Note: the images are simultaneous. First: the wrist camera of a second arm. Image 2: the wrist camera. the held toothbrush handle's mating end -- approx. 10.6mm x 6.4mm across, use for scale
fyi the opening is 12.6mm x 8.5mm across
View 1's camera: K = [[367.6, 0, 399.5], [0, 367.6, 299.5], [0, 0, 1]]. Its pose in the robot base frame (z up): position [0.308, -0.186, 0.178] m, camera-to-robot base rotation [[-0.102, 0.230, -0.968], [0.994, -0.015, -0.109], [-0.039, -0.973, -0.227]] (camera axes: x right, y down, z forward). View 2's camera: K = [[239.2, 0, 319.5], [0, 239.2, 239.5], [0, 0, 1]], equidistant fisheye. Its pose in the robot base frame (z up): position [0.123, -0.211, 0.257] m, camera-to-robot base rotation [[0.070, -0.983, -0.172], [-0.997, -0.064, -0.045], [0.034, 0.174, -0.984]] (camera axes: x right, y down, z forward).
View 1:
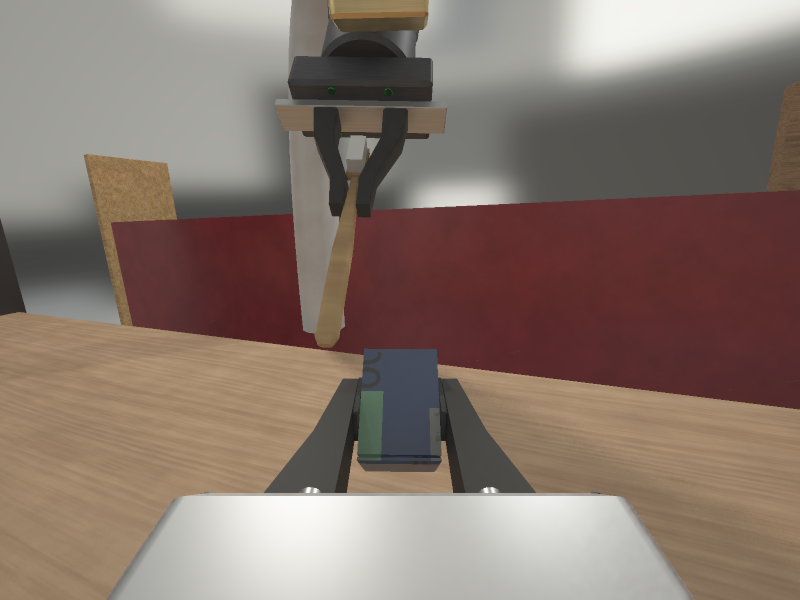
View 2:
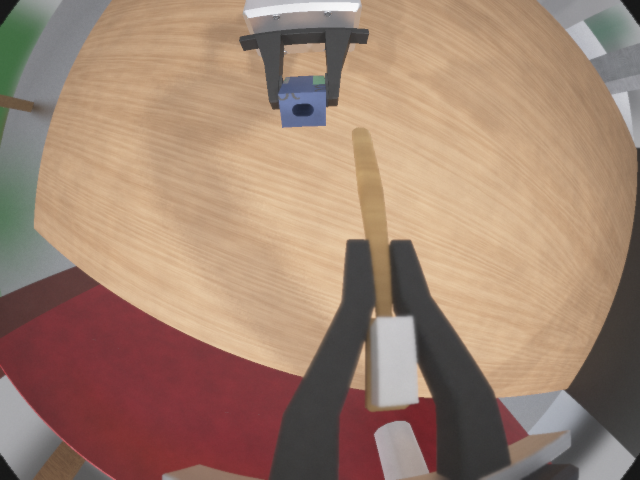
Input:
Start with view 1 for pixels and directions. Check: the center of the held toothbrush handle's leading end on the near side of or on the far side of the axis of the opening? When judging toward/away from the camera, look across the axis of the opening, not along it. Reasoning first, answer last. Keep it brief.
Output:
View 1: leading end at [325, 345], opening at [400, 360]
View 2: leading end at [360, 130], opening at [302, 110]
Let g be the gap along the axis, d the offset away from view 1's camera, and s the offset to the right in view 1
s ≈ -30.9 mm
In view 1 it looks 5.9 mm out along the axis: 0.93 g - 0.37 d - 0.04 s = 5.9
In view 2 it looks 6.6 mm out along the axis: 0.4 g + 0.88 d + 0.27 s = 6.6
Solving: g = 10.0 mm, d = 12.4 mm
Answer: far side
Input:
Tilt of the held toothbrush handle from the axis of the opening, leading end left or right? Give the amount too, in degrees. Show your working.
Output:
Leading end at [325, 345]
50 mm back along its center line: [342, 253]
If it were straight, that would be at [337, 253]
The difference has a component of 5.1 px right
At about 2.04 px/mm, that's 5.1 / 2.04 = 2.5 mm
Its tail end leans asin(2.5 / 50) = 3° that way, so its leading end points left
Answer: left, 3°
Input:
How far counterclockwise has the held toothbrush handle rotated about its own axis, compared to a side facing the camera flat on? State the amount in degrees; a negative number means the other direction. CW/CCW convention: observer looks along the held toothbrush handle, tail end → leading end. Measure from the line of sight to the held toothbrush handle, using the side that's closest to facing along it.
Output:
-14
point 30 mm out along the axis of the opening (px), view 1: [401, 295]
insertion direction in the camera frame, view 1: [-0.01, 0.86, -0.52]
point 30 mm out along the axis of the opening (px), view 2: [299, 134]
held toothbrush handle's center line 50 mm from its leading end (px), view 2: [370, 188]
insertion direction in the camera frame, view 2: [-0.01, -0.81, 0.58]
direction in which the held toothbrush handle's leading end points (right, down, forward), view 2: [0.04, -0.81, 0.58]
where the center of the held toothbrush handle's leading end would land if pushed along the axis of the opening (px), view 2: [357, 122]
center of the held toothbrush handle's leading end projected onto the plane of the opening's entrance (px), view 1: [322, 367]
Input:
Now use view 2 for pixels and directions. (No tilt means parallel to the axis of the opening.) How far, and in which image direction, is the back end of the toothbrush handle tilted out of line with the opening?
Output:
3° to the left
